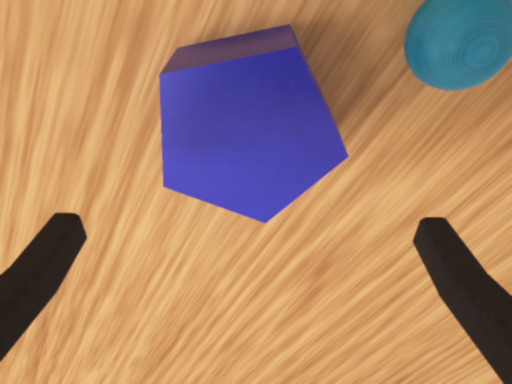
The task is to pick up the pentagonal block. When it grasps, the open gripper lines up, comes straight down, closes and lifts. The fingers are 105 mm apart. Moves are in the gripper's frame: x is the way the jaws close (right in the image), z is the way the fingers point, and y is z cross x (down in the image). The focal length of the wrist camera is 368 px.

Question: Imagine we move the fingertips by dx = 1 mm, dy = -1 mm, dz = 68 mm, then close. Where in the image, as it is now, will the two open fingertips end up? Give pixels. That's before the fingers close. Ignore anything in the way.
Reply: [141, 128] and [366, 131]

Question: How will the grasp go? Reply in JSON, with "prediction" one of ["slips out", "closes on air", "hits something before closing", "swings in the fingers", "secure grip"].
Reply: {"prediction": "secure grip"}

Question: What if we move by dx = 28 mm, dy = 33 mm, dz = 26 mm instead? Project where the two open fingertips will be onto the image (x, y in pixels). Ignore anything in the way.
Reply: [193, 246] and [439, 249]

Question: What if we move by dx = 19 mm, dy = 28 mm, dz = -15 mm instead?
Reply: [146, 323] and [466, 326]
